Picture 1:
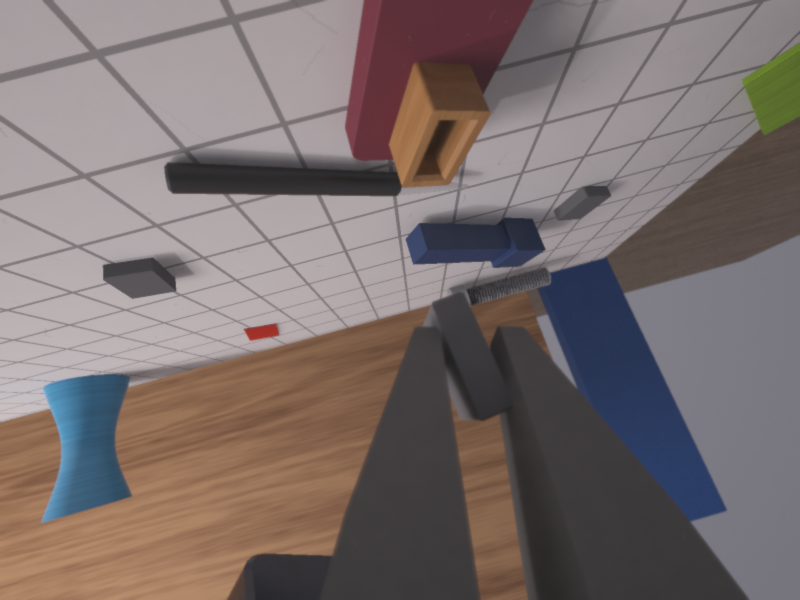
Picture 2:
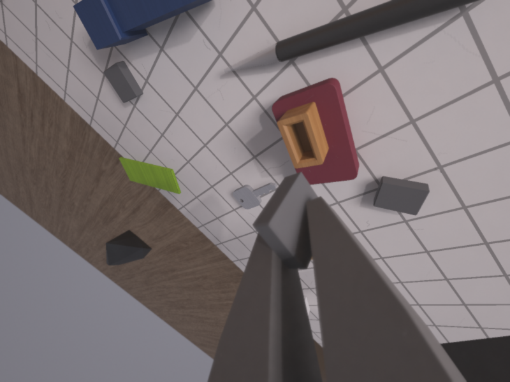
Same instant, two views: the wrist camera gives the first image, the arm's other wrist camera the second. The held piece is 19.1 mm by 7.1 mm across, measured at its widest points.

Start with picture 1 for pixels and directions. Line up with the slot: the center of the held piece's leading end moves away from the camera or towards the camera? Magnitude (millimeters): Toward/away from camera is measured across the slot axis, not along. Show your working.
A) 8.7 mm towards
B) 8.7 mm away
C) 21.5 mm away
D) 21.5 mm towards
Picture 1: leading end at [439, 309], slot at [442, 153]
Picture 2: leading end at [307, 194], slot at [300, 143]
Let g be the gap along the axis, d the offset away from picture 1's camera, and s the offset to the right in picture 1
s ≈ -12.7 mm
In picture 1 it looks 30.1 mm out along the axis: 0.81 g + 0.58 d + 0.04 s = 30.1
In picture 2 it looks 11.4 mm across the axis (right is positive): -0.97 d - 0.23 s = 11.4
Solving: g = 44.0 mm, d = -8.7 mm
Answer: B

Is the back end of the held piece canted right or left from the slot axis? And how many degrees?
Right, 6°

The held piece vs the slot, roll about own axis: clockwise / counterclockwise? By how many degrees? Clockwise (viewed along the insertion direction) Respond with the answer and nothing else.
Counterclockwise, 13°
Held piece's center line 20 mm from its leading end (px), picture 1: [476, 395]
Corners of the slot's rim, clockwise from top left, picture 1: [441, 123], [472, 124], [442, 177], [416, 179]
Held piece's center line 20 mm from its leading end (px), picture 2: [284, 237]
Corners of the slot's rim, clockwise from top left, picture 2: [285, 127], [301, 122], [314, 158], [298, 161]
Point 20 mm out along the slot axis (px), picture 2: [288, 163]
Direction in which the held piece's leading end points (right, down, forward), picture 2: [0.48, -0.63, 0.61]
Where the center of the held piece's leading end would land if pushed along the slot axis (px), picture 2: [330, 138]
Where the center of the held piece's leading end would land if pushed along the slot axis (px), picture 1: [390, 152]

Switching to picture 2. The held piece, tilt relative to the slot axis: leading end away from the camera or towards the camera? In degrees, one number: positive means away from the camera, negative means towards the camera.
-5

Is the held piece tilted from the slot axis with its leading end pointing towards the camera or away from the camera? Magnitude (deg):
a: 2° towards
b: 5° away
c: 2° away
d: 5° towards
d
